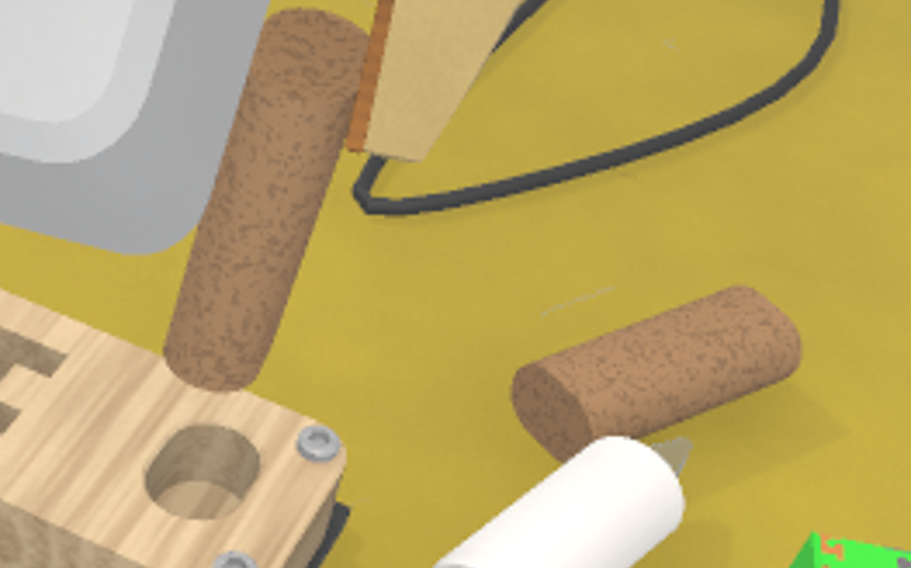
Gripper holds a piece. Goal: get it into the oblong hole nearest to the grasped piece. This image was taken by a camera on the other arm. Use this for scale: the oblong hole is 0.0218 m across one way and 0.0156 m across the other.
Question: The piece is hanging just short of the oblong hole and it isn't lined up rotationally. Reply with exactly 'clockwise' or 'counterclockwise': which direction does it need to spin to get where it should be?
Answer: clockwise

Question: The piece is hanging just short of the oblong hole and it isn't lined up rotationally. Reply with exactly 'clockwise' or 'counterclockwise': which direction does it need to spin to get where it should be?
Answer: clockwise

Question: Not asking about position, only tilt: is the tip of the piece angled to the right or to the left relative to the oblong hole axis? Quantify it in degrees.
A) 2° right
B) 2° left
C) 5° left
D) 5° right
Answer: C

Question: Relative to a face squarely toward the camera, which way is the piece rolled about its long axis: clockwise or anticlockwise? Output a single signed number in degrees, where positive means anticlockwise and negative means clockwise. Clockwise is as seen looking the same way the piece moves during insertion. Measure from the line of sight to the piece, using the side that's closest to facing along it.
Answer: -6
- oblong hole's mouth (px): (203, 467)
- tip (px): (218, 344)
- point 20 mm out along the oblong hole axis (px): (222, 375)
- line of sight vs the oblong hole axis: 44°
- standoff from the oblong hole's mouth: 26.3 mm
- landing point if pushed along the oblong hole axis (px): (194, 467)
